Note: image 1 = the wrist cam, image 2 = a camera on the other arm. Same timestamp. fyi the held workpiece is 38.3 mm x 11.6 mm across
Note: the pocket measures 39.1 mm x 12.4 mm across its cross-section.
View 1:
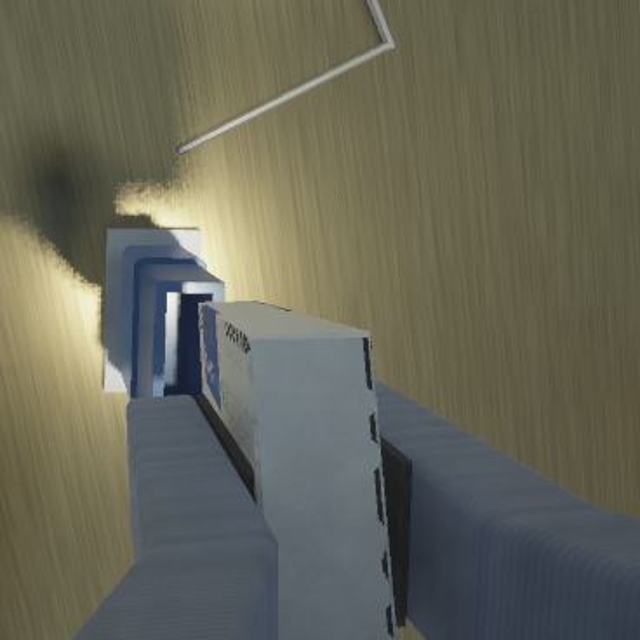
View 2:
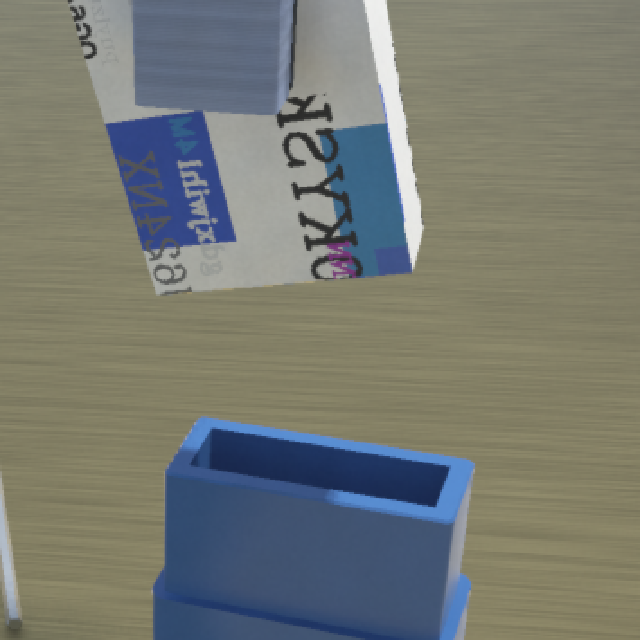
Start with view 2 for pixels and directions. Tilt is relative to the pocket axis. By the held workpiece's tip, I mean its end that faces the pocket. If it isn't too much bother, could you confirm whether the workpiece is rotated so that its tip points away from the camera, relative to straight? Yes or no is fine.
Yes

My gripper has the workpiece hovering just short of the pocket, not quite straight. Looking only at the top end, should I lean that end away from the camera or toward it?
Away from the camera.

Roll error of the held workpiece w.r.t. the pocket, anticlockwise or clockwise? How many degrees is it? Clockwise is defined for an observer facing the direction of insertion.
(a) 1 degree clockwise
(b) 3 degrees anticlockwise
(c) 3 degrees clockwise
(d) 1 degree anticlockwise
b

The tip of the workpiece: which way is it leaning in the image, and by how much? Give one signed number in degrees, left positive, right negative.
-14°

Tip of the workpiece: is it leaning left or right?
Right.

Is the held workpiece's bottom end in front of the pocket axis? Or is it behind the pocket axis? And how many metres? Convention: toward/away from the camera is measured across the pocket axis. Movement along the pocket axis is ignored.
0.002 m behind

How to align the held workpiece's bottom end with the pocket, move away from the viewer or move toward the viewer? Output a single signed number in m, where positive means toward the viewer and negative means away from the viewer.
0.002
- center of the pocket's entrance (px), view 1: [187, 364]
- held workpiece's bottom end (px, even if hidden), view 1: [232, 397]
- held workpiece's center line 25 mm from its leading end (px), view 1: [258, 438]
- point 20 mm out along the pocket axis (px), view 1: [210, 397]
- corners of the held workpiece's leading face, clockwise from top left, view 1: [199, 304], [253, 302], [266, 494], [210, 493]
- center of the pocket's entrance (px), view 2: [318, 465]
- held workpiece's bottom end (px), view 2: [288, 263]
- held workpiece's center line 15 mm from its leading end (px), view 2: [267, 174]
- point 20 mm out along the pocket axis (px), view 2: [326, 352]
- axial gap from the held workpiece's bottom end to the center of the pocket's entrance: 0.034 m
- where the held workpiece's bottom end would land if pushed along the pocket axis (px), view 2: [278, 459]
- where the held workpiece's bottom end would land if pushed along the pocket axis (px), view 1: [188, 340]
